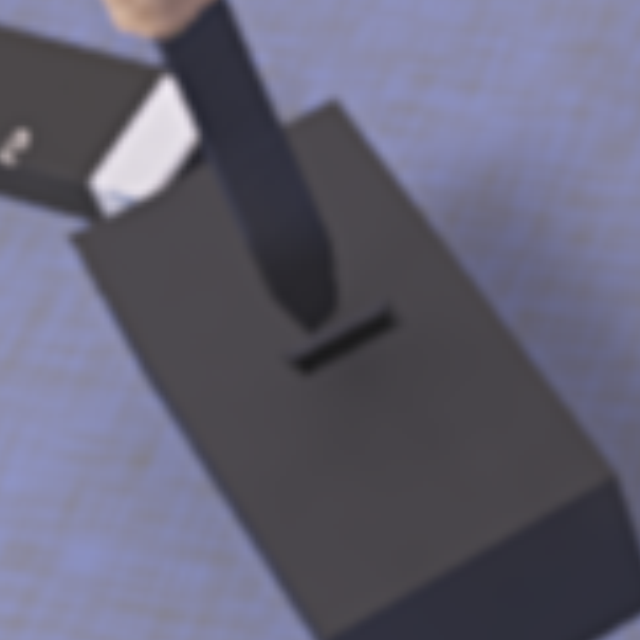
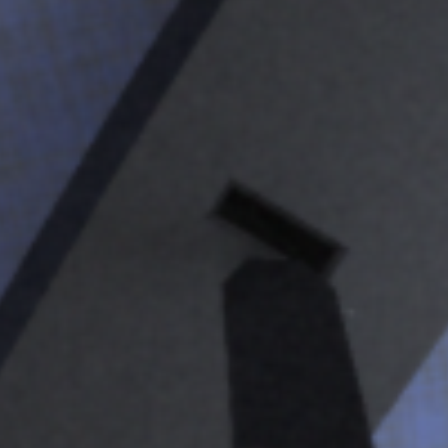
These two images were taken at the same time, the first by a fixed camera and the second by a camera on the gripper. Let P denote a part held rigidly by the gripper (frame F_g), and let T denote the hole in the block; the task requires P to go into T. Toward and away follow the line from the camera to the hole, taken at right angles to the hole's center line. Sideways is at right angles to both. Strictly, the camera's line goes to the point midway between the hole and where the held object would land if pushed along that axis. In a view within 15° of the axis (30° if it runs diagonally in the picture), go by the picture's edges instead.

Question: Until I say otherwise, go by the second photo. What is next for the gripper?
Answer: Swing the part's back end 7° to the right and 8° toward the top of the picture, pivoting on its tip. Twist it 30° clockwise, as seen from its back end. Move the part 3 mm toward the top of the picture. Then guide it straight in.
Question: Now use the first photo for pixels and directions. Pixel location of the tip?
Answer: [324, 321]
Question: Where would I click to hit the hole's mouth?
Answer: [343, 338]
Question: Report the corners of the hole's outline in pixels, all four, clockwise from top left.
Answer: [290, 355], [383, 304], [396, 322], [302, 373]
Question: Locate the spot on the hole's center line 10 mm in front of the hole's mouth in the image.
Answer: [320, 286]
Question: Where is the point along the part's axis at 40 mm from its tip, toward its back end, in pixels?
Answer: [205, 52]
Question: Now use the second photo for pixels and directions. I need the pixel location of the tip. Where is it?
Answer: [273, 262]
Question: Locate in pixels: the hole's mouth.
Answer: [278, 233]
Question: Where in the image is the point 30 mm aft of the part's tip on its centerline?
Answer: [294, 394]
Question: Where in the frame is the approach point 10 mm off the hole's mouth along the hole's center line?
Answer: [298, 255]
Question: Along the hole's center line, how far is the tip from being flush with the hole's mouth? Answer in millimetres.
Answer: 1 mm
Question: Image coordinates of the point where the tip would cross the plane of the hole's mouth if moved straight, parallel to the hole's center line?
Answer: [271, 259]
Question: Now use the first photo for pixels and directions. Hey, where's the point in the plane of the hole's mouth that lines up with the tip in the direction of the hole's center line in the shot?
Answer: [327, 328]
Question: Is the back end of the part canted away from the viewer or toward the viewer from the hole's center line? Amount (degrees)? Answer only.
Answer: Away, 11°
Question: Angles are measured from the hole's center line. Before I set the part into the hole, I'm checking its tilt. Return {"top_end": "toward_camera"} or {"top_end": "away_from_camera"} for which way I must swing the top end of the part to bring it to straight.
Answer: {"top_end": "toward_camera"}
